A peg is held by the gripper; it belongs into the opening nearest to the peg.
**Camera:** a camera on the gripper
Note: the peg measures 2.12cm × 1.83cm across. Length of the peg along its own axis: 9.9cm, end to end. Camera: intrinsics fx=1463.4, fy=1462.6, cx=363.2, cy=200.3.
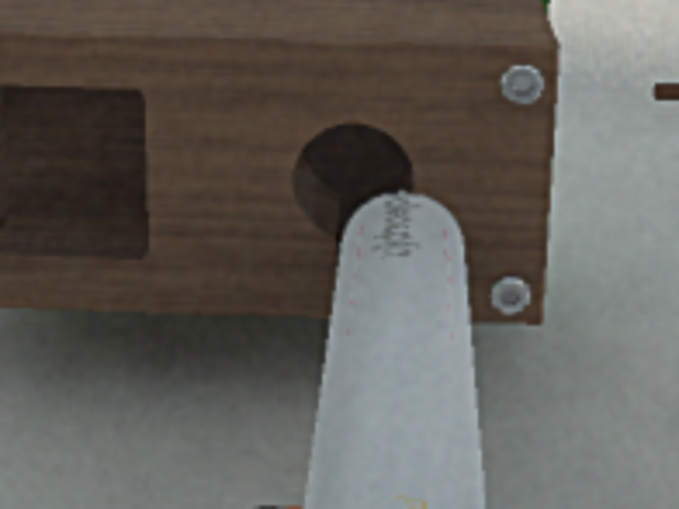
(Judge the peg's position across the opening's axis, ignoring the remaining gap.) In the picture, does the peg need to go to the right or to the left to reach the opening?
It needs to go to the left.
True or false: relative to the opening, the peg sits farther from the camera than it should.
True
